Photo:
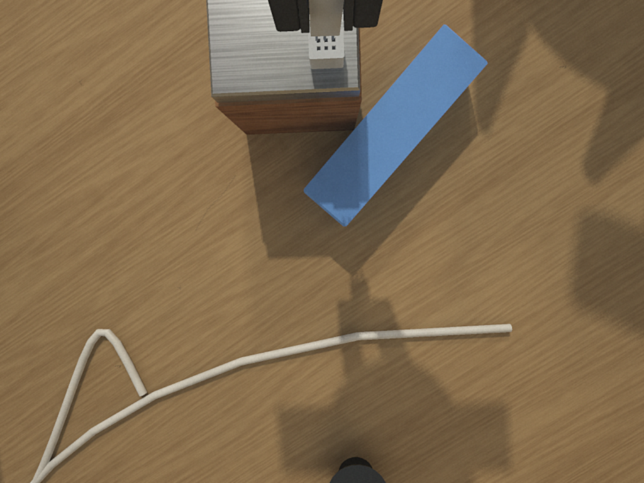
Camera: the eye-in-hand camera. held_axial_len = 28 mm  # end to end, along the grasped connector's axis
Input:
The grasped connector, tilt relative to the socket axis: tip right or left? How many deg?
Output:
Left, 2°

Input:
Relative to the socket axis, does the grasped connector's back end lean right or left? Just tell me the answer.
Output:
Right

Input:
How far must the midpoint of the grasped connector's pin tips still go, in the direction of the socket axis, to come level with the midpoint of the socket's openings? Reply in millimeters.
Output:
8.4 mm

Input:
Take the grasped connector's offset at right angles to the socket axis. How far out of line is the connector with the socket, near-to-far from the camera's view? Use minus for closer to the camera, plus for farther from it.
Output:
-0.7 mm

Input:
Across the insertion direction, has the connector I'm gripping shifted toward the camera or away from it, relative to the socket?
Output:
It has shifted toward the camera.

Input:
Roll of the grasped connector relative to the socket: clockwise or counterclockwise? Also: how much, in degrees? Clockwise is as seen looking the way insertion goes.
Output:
0°

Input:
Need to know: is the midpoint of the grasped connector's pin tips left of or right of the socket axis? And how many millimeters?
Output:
Left, 0.4 mm

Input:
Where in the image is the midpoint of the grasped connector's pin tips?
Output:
(324, 35)

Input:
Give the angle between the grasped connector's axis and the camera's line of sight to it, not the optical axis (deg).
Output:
22°

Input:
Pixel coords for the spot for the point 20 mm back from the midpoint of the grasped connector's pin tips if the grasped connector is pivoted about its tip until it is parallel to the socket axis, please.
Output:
(322, 0)

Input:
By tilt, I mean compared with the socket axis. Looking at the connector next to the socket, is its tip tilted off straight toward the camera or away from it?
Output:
Its tip is tilted off away from the camera.

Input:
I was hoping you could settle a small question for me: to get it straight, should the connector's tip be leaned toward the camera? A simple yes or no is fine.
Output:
Yes

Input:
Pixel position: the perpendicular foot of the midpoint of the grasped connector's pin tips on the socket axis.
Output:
(325, 32)

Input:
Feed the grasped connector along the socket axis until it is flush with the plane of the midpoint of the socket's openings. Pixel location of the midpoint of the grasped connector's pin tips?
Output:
(325, 46)

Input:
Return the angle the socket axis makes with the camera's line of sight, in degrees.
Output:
23°

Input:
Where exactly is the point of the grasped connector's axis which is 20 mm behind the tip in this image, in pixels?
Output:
(325, 2)

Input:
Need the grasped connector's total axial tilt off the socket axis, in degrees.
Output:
2°
